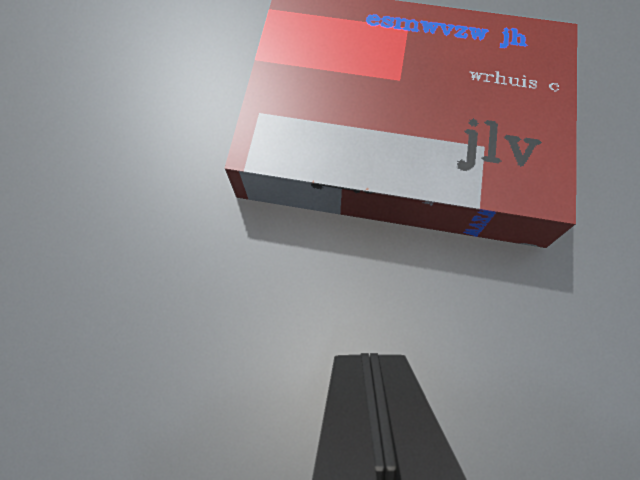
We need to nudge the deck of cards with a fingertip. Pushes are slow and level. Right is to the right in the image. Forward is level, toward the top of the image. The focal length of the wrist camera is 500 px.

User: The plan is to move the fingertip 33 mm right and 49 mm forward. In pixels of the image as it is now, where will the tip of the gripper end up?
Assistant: (486, 178)

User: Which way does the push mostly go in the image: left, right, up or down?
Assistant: up

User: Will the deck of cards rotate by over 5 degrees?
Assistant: Yes.

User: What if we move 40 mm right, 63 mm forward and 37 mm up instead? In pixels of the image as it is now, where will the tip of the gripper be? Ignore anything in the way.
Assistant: (564, 30)

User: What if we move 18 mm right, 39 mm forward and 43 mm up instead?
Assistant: (479, 112)

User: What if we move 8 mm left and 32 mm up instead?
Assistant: (338, 344)

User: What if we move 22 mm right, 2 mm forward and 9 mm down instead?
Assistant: (452, 361)
